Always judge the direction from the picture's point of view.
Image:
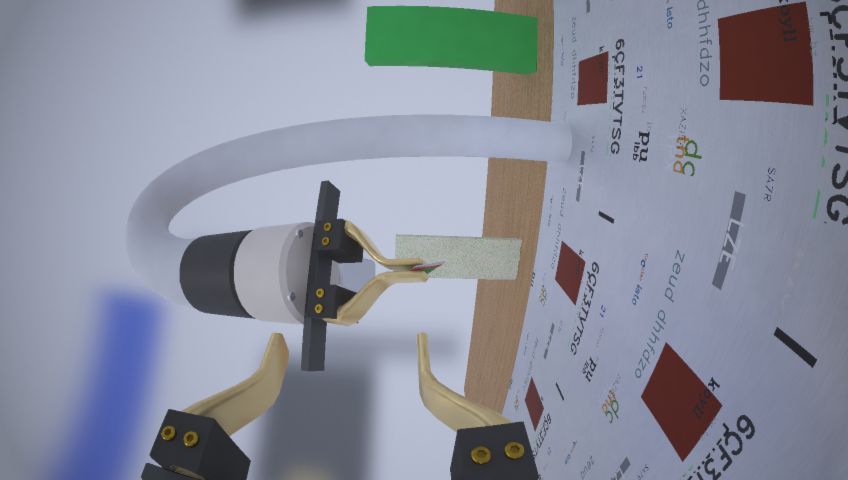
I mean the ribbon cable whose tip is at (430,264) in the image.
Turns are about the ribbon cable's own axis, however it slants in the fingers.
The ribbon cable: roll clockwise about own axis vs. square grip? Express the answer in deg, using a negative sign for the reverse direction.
-14
